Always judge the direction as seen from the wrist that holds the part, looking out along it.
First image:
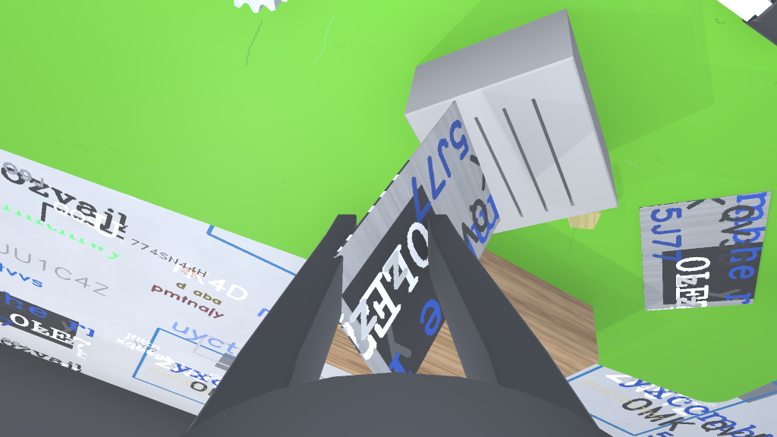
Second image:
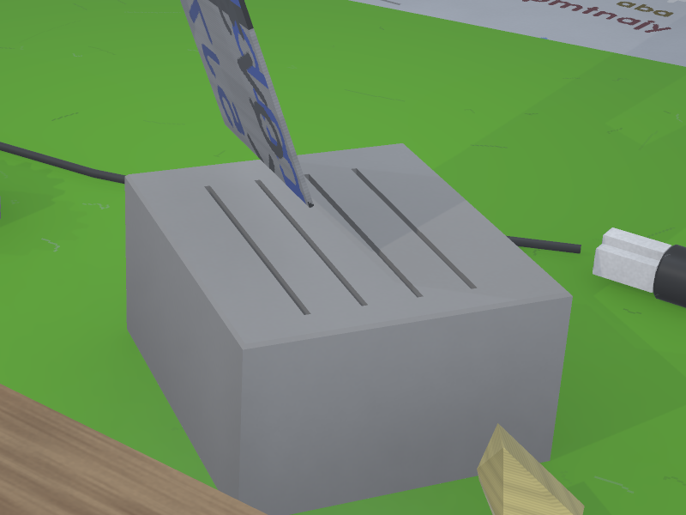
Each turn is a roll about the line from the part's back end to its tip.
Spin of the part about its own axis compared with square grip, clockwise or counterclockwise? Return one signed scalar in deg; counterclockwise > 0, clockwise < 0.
27
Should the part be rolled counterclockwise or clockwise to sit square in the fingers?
Clockwise
